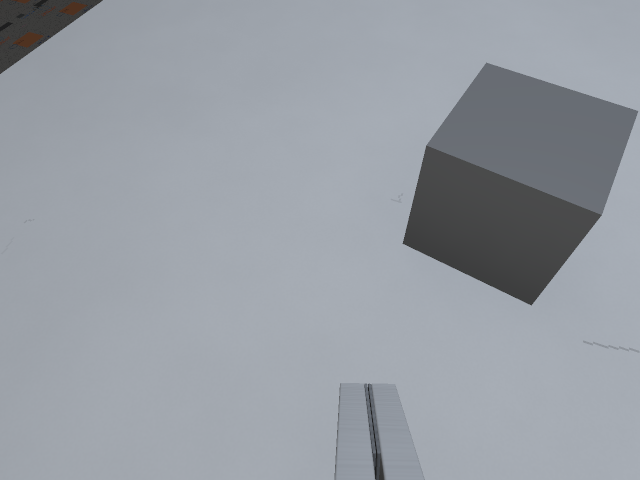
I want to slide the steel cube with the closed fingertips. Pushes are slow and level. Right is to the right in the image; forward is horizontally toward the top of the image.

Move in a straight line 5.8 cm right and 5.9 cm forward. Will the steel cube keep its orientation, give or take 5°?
No

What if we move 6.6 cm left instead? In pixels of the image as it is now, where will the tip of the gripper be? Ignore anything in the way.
[94, 400]

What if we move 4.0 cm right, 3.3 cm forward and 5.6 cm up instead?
[596, 125]

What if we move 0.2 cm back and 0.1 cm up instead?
[367, 407]

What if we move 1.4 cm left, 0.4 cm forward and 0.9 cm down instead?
[309, 396]
